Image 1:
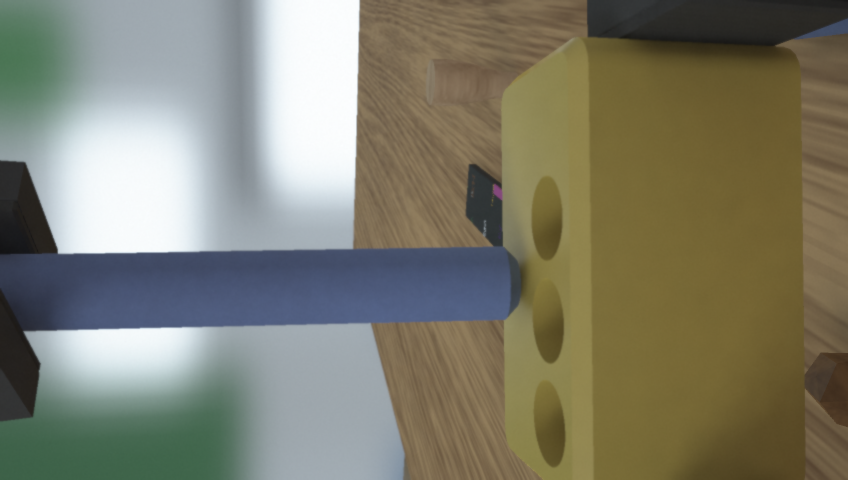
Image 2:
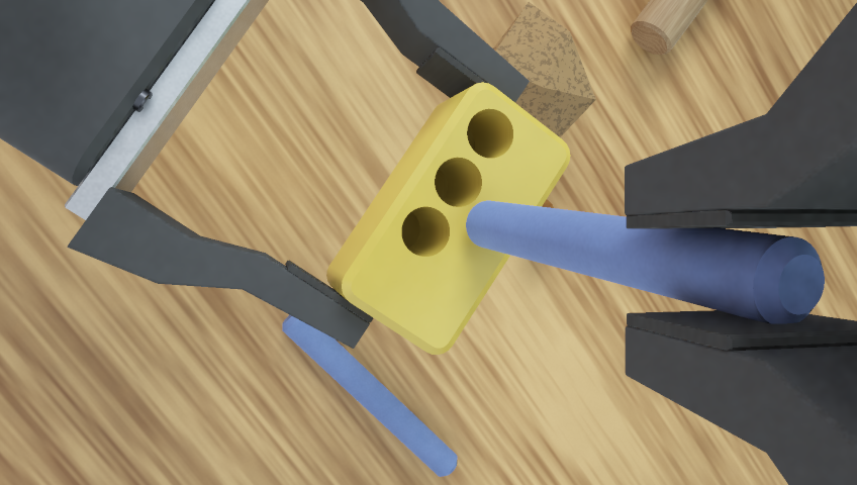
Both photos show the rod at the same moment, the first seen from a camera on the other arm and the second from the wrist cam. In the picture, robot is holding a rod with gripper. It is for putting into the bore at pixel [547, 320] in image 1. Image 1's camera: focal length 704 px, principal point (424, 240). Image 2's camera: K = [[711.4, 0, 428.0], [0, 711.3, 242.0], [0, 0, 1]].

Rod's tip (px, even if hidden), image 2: (484, 223)
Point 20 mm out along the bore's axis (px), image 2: (489, 177)
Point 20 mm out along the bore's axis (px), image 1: (390, 326)

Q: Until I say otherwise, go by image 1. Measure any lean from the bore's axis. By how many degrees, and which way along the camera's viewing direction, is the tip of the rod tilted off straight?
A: 7° toward the camera

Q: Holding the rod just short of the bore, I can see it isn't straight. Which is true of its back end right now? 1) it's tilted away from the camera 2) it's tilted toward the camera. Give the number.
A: 1
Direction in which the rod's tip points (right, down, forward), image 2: [-0.35, -0.11, 0.93]

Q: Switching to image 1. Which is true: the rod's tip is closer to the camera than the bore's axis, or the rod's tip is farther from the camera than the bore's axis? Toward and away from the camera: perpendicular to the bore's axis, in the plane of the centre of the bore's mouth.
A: Farther

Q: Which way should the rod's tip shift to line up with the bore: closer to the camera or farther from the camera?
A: Closer
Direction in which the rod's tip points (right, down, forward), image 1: [1.00, -0.01, 0.08]
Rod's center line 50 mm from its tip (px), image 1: (147, 290)

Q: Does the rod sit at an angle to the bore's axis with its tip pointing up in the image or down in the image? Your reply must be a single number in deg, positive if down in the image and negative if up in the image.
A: 1

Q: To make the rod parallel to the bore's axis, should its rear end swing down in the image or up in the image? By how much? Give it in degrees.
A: Down, 1°
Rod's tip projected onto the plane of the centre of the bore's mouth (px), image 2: (483, 223)
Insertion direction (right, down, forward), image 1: [0.98, -0.01, 0.20]
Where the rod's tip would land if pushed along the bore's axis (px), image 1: (521, 282)
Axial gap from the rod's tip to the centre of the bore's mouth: 0.8 mm
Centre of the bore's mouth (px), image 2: (458, 182)
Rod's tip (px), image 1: (515, 282)

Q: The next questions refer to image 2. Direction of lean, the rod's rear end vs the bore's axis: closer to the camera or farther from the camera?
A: Farther

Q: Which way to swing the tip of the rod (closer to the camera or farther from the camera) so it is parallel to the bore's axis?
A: Farther

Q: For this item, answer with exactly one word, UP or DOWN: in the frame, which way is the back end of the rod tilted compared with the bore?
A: DOWN

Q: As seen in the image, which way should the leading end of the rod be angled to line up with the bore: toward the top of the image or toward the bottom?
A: bottom
